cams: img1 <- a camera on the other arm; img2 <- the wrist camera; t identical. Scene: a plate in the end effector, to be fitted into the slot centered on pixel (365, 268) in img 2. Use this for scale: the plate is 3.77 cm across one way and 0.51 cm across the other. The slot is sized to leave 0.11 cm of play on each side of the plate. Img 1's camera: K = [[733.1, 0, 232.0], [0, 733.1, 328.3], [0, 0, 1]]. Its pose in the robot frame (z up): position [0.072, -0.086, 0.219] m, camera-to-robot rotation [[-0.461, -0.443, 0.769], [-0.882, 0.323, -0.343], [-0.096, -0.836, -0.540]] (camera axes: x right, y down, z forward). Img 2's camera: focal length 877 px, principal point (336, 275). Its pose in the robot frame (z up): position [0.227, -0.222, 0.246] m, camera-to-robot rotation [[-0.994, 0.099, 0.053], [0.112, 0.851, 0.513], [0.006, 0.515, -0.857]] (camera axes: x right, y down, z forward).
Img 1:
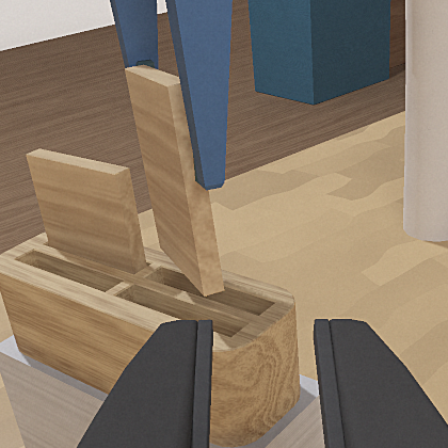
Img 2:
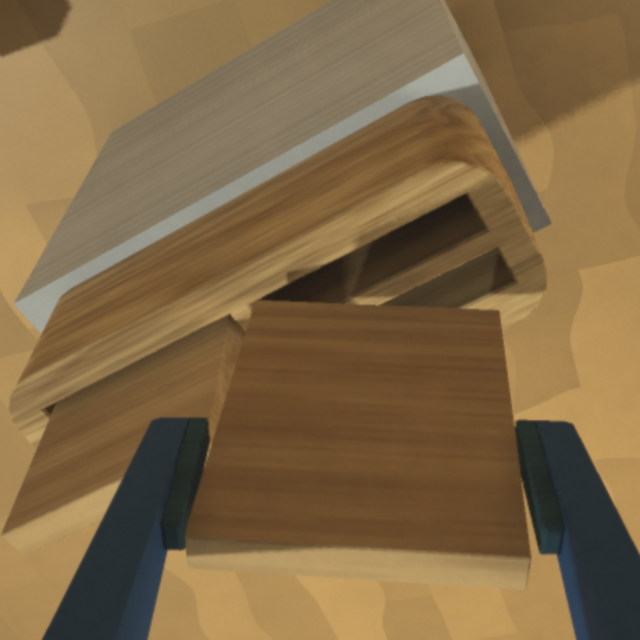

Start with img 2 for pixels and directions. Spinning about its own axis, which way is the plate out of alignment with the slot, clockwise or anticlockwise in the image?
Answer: It's out clockwise.

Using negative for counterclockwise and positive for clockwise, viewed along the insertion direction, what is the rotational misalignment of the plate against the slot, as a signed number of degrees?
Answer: +30°

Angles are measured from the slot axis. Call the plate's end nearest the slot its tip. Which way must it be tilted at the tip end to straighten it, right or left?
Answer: left

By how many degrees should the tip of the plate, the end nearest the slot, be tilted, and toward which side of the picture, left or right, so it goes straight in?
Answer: 5° to the left
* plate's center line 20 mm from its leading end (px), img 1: (176, 193)
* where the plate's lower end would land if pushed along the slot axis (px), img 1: (193, 295)
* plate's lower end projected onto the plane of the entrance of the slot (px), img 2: (373, 290)
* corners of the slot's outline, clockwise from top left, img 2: (249, 305), (466, 194), (486, 230), (273, 336)

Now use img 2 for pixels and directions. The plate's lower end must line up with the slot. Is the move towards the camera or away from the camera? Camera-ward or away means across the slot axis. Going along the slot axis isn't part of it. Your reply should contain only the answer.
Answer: towards

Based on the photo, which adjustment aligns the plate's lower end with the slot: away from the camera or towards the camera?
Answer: towards
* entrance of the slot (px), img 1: (206, 288)
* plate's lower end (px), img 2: (375, 318)
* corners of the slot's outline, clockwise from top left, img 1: (143, 276), (161, 265), (275, 301), (258, 314)
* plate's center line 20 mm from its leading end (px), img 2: (368, 400)
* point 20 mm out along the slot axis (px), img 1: (197, 219)
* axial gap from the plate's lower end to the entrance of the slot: 8.1 mm
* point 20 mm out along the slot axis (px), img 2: (369, 340)
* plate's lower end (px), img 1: (189, 267)

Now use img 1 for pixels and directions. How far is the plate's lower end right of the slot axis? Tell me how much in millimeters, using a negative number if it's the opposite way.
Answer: -3.7

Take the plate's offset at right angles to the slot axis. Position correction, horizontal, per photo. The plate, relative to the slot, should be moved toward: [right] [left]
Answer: Right

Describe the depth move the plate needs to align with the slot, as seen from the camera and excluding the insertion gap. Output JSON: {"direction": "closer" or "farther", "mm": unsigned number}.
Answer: {"direction": "farther", "mm": 2.5}

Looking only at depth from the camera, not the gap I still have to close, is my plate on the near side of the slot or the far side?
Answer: It's on the near side.
